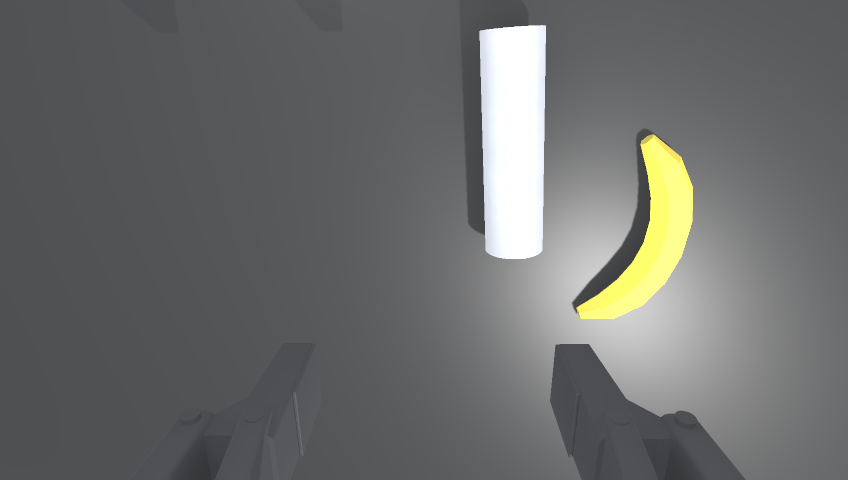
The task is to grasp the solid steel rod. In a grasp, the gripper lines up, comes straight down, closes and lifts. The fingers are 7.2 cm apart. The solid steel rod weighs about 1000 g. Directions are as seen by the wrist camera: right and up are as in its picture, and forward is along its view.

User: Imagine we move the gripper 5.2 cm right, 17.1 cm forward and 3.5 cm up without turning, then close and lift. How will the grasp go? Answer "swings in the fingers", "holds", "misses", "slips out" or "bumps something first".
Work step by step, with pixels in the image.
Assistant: Open fingertips: (452, 248) and (562, 248)
Their height above the table: 1.2 cm
Way in: clear.
The fingers overlap it by 2.4 cm from their tips.
Width at the pads: 3.6 cm
Once gripped, the pads press on it head-on.
Weight: about 1000 g
Center of mass: (513, 146), 6.3 cm horizontally from the middle of where it's gripped
That's more twist than the pads can resist.
Answer: swings in the fingers

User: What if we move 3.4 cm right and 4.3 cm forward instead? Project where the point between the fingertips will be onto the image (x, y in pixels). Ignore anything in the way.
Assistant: (517, 343)

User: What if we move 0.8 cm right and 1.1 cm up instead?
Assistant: (461, 337)

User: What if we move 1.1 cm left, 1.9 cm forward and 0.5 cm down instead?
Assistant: (401, 371)

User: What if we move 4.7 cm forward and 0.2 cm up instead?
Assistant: (432, 336)

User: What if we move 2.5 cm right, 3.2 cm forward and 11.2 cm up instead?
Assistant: (501, 49)

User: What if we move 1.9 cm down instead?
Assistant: (435, 433)

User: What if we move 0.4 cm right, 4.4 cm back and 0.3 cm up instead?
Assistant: (457, 411)

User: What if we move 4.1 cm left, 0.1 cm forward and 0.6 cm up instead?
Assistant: (301, 354)
